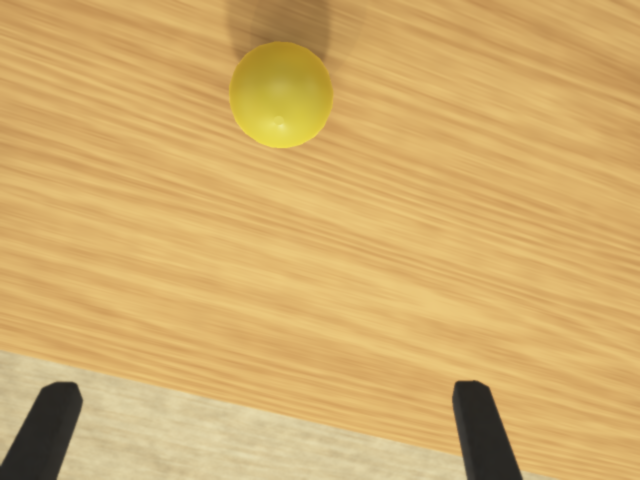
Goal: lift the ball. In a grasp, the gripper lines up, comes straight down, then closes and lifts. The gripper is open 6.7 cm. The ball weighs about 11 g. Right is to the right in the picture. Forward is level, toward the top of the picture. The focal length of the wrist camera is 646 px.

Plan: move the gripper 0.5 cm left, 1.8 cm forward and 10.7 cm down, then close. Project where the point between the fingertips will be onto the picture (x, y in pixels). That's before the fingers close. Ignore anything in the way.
[270, 59]

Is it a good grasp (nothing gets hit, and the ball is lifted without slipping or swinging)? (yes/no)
no
